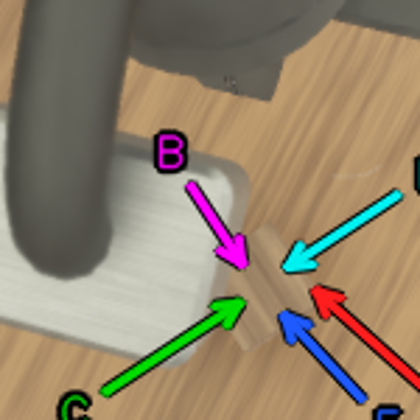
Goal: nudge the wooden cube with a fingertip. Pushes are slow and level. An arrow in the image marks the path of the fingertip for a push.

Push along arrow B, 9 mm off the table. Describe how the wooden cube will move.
It slides along with almost no turn.

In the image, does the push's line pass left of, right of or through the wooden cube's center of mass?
Through it

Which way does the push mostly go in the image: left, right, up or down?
down
